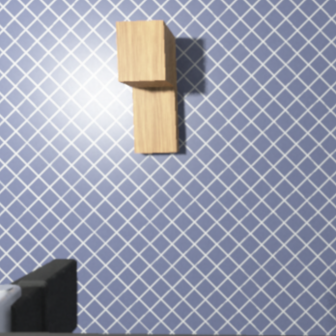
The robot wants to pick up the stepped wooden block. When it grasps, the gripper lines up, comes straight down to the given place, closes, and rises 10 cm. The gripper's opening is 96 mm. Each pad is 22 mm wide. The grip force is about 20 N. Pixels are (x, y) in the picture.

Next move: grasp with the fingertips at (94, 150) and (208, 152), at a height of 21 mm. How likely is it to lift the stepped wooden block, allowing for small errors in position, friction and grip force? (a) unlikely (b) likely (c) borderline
a
